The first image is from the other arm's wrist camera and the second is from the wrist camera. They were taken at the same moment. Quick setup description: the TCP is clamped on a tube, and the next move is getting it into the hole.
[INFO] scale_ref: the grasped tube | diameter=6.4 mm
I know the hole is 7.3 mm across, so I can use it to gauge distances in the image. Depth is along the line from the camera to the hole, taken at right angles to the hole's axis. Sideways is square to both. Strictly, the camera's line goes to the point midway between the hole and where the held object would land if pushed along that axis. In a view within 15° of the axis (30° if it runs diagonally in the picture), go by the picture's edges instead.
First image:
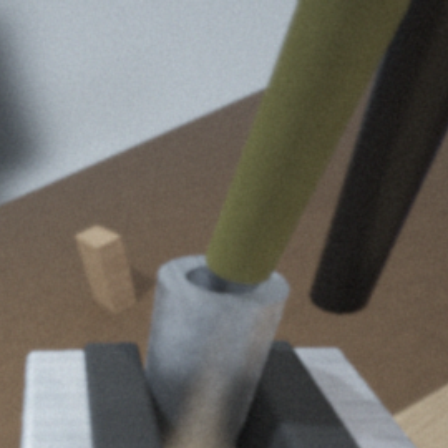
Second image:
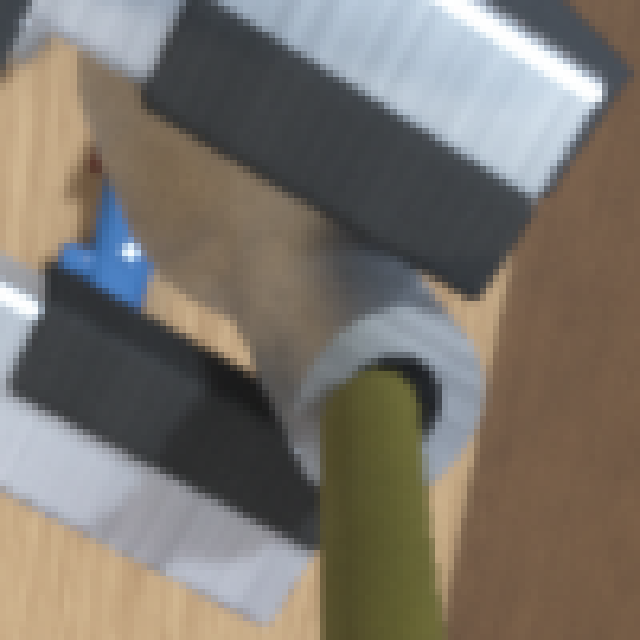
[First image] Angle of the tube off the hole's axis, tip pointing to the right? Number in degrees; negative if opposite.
-8
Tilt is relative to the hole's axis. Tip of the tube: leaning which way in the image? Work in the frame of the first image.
Left
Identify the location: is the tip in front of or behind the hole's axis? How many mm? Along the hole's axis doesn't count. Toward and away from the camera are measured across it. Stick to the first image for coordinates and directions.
1.2 mm in front
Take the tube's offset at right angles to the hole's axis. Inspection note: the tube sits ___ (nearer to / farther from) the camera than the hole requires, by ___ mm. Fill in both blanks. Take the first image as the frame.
Nearer to, 1.2 mm
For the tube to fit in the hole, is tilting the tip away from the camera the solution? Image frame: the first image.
No
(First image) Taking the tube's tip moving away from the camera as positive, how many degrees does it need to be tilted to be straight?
-7°
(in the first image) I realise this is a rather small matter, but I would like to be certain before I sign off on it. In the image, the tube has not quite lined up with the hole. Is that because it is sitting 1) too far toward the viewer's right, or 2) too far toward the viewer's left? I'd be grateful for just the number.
1
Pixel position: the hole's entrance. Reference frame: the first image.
[221, 279]
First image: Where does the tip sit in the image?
[238, 265]
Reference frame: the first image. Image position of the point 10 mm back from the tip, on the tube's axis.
[285, 154]
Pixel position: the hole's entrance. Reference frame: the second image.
[387, 411]
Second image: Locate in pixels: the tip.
[369, 420]
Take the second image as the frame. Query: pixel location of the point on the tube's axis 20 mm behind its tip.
[376, 539]
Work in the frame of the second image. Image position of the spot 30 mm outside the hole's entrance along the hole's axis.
[504, 602]
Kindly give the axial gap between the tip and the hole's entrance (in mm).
2.1
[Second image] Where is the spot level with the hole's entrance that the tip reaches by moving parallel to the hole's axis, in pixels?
[362, 409]
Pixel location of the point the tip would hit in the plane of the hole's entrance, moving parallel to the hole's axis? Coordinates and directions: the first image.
[232, 285]
